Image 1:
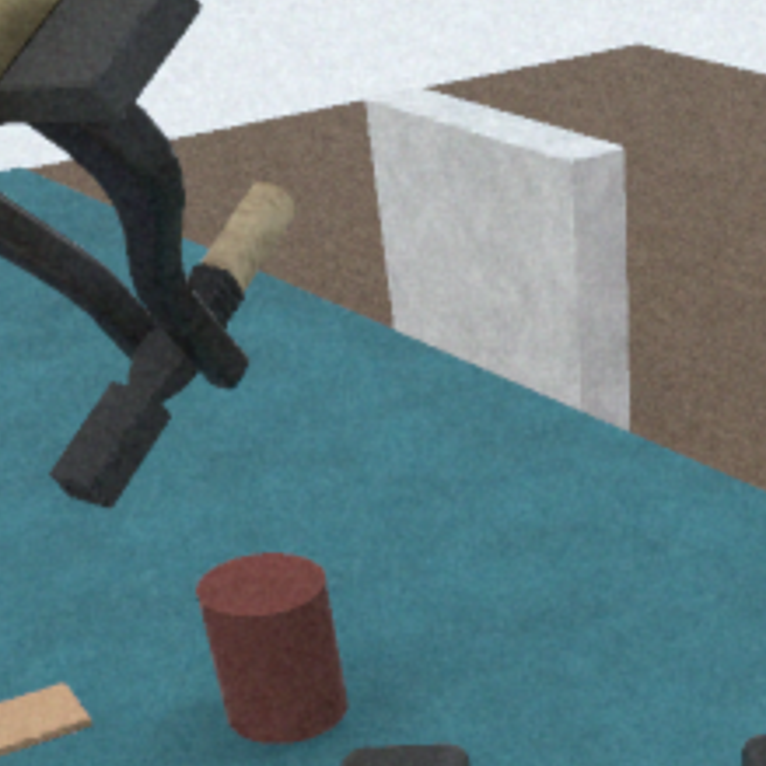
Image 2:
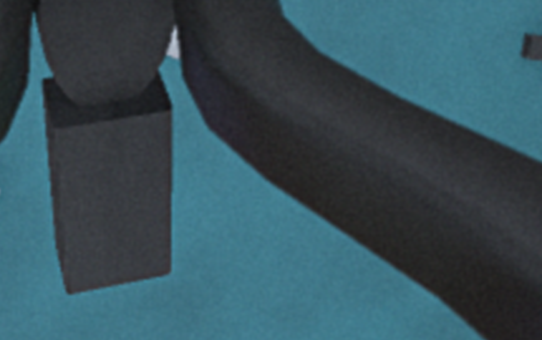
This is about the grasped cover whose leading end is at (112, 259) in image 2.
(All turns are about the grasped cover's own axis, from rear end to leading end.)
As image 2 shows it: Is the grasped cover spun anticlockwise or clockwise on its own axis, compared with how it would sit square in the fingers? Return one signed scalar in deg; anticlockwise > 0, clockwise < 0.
10
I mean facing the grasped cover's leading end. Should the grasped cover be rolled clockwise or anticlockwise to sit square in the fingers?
anticlockwise
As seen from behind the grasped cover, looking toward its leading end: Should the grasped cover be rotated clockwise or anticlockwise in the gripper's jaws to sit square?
clockwise
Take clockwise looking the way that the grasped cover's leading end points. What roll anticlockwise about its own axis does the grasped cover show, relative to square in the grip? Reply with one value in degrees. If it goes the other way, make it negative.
10
